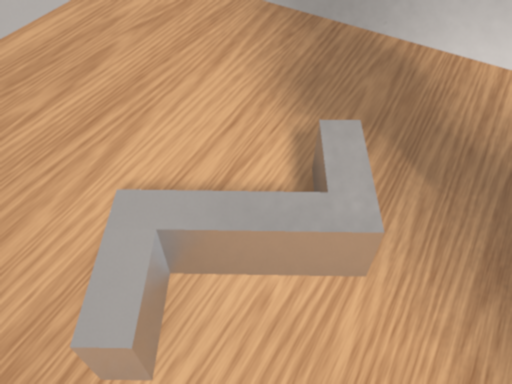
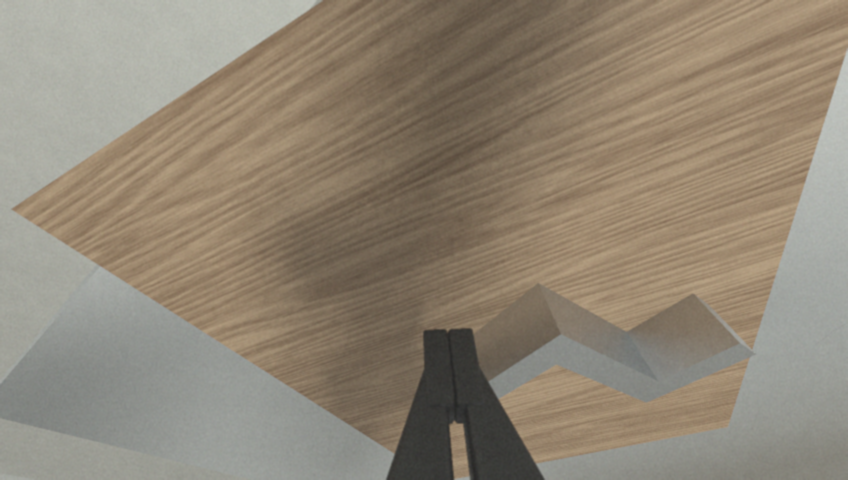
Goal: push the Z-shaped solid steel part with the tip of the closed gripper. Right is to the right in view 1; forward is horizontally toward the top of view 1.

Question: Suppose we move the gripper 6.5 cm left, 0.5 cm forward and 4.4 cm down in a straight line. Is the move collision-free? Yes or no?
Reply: No
